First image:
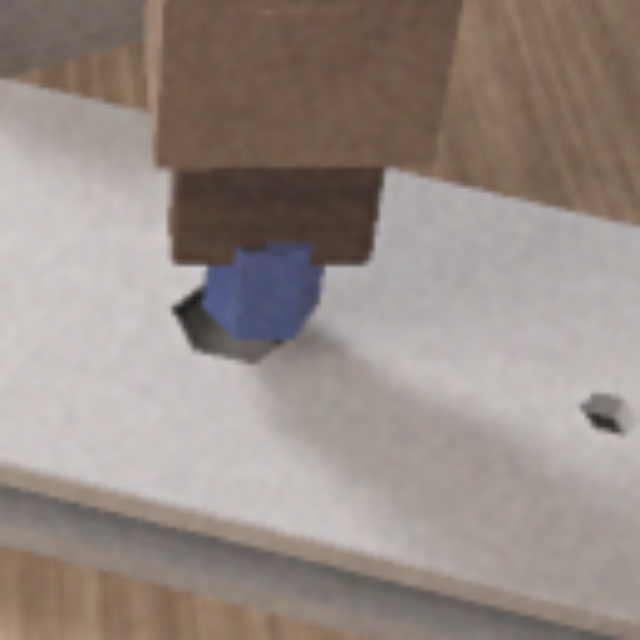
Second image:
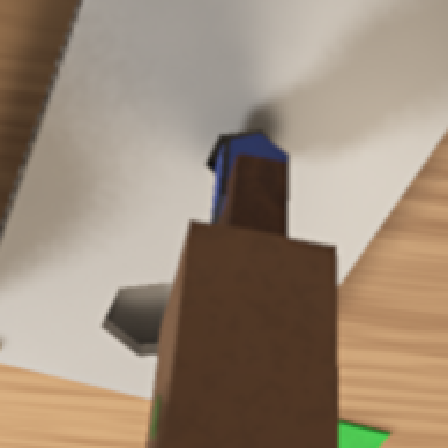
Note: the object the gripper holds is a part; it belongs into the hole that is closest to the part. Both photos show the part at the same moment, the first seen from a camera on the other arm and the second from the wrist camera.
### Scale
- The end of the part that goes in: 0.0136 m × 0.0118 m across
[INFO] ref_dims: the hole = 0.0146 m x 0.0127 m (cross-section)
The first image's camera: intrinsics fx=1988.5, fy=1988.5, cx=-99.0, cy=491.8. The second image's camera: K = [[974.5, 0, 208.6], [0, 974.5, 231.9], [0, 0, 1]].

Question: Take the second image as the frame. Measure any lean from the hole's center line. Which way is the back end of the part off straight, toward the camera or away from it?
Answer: Away from the camera, by 8°.
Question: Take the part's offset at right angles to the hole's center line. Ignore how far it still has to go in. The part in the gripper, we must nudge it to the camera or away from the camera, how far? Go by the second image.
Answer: Away from the camera, 3 mm.
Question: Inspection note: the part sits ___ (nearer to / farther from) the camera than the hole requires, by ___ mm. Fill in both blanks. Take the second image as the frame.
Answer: Nearer to, 3 mm
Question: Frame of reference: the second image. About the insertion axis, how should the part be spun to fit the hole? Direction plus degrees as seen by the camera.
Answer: CW 11°
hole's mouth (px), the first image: x=230, y=322
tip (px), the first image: x=260, y=308
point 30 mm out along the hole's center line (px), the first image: x=294, y=123
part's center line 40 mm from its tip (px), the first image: x=293, y=12
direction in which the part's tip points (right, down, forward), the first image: [0.04, 0.70, 0.71]
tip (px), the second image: x=252, y=159
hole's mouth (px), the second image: x=244, y=160
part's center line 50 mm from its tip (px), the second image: x=235, y=409
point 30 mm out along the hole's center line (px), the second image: x=251, y=276
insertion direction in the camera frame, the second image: [-0.01, -0.67, 0.74]
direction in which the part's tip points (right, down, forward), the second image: [0.08, -0.76, 0.64]
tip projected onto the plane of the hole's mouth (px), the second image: x=251, y=148
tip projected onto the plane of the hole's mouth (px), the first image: x=253, y=328
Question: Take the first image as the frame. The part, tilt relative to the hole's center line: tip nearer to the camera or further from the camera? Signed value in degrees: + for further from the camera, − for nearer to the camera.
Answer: -1
